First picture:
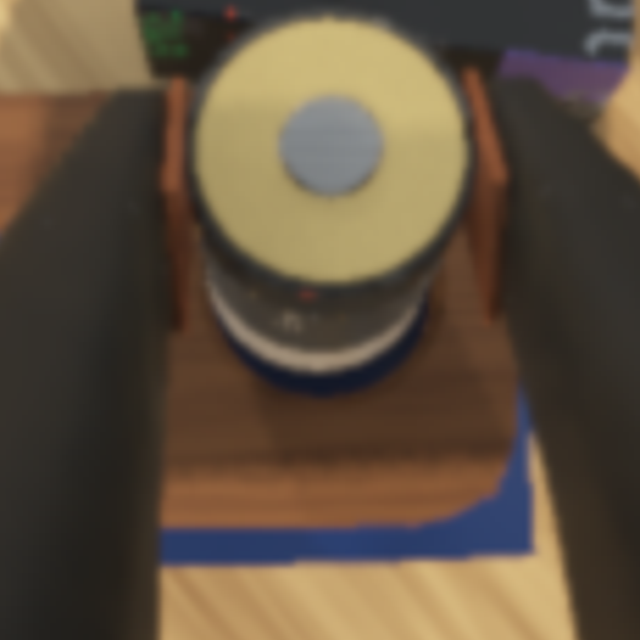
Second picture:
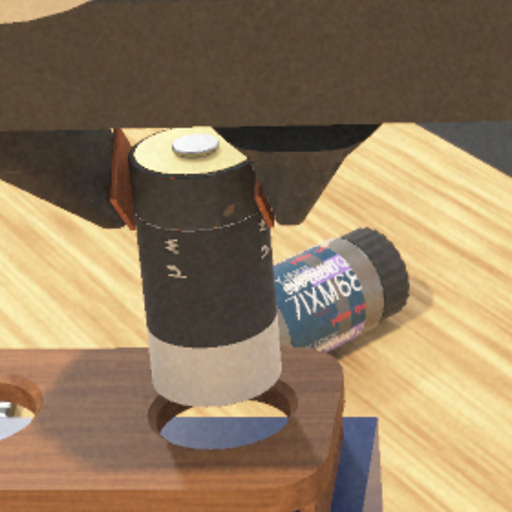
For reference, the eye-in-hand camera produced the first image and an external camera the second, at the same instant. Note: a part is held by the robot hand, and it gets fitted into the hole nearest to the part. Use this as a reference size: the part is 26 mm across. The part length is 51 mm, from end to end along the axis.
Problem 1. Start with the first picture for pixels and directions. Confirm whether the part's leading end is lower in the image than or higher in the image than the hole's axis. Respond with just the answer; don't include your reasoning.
higher
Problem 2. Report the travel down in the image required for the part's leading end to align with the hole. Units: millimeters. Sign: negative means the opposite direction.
1.7
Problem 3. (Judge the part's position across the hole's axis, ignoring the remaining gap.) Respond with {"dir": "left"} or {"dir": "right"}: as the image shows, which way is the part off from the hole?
{"dir": "left"}
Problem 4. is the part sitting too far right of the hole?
no
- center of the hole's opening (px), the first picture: [323, 285]
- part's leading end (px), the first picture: [317, 260]
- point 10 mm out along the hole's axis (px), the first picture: [325, 269]
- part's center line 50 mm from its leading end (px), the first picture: [330, 147]
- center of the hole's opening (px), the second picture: [223, 408]
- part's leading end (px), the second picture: [217, 374]
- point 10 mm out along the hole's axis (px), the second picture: [219, 365]
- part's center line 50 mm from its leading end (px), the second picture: [195, 148]
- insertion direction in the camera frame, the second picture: [0.03, 0.92, 0.39]
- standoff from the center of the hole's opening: 6.8 mm
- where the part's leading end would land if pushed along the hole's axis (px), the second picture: [220, 403]
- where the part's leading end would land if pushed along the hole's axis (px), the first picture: [315, 271]
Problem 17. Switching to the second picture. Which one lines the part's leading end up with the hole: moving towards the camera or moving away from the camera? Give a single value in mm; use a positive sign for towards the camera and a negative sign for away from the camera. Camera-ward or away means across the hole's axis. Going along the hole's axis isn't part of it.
1.9
